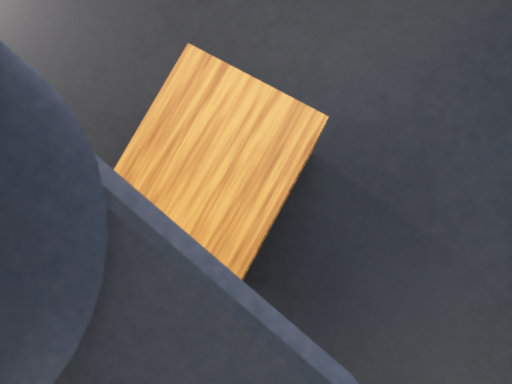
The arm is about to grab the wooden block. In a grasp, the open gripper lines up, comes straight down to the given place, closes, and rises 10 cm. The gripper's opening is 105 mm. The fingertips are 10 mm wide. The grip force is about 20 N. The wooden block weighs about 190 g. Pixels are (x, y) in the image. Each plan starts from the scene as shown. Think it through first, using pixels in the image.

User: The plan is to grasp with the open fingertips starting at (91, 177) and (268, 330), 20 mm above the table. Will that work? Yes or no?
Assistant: Way in: clear.
The fingers overlap it by 43 mm from their tips.
Width at the pads: 62 mm
Once gripped, the pads press on it about 5° from head-on.
Weight: about 190 g
Center of mass: (212, 186), 36 mm horizontally from the middle of where it's gripped
The pads can hold that.
Answer: Yes

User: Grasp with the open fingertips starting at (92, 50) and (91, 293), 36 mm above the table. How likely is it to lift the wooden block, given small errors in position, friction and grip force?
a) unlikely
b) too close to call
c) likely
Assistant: Way in: clear.
The fingers overlap it by 28 mm from their tips.
They only catch its edge, so the first finger pushes it aside.
Answer: a

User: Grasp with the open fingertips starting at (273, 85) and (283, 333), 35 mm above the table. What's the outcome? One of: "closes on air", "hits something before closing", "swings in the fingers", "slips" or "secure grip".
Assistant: Way in: clear.
The fingers overlap it by 29 mm from their tips.
They meet a corner or a slope.
That's too steep for friction to hold.
Answer: slips

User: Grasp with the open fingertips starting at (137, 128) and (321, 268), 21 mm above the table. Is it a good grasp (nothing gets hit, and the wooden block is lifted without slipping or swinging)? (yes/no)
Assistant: Way in: clear.
The fingers overlap it by 43 mm from their tips.
Width at the pads: 61 mm
Once gripped, the pads press on it about 5° from head-on.
Weight: about 190 g
Center of mass: (212, 186), 2 mm horizontally from the middle of where it's gripped
The pads can hold that.
Answer: yes

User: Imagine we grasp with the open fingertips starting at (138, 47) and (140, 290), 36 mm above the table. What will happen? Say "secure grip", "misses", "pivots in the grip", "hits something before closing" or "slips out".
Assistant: Way in: clear.
The fingers overlap it by 28 mm from their tips.
They meet a corner or a slope.
That's too steep for friction to hold.
Answer: slips out
